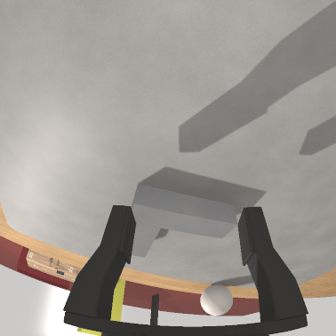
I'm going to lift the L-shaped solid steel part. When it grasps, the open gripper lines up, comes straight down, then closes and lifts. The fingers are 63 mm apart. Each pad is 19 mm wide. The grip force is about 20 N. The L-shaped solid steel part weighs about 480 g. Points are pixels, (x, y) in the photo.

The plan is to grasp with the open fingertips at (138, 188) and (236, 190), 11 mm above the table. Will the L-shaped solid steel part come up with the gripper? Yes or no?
No
